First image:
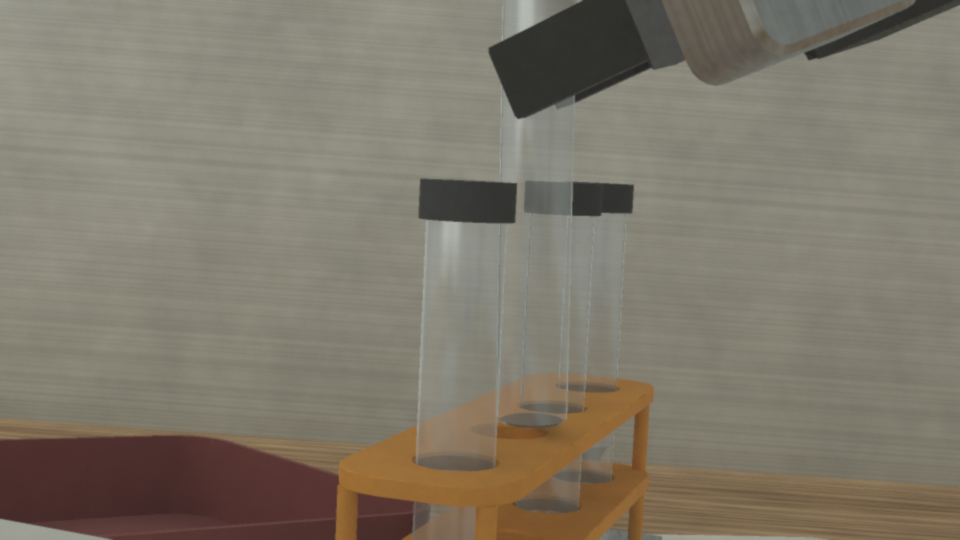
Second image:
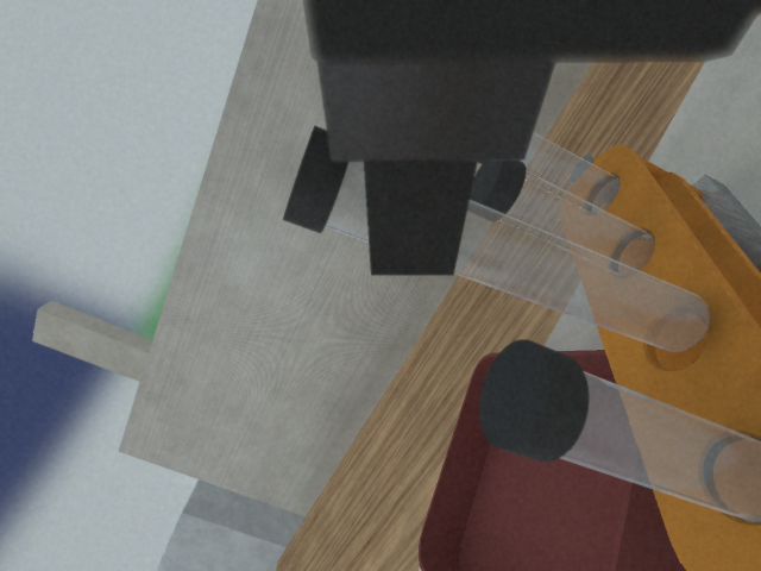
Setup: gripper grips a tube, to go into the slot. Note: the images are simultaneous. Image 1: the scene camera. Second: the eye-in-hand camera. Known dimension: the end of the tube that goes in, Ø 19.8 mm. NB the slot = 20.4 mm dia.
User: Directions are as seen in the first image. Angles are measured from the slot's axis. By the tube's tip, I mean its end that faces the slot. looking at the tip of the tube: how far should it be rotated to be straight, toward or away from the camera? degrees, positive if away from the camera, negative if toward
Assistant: -3°

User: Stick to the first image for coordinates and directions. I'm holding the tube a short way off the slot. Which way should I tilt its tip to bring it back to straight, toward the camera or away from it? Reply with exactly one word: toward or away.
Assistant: toward

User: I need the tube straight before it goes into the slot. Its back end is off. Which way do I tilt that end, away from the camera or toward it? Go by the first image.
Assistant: Away from the camera.

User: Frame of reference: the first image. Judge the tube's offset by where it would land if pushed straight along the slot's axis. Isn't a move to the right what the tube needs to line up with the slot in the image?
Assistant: No

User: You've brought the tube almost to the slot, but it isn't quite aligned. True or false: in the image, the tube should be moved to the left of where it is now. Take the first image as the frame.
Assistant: True

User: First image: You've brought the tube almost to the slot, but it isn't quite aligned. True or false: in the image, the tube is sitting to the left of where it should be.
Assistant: False

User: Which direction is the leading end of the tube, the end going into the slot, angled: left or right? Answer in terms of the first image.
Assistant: right

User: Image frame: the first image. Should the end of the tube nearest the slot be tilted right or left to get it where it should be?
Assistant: left
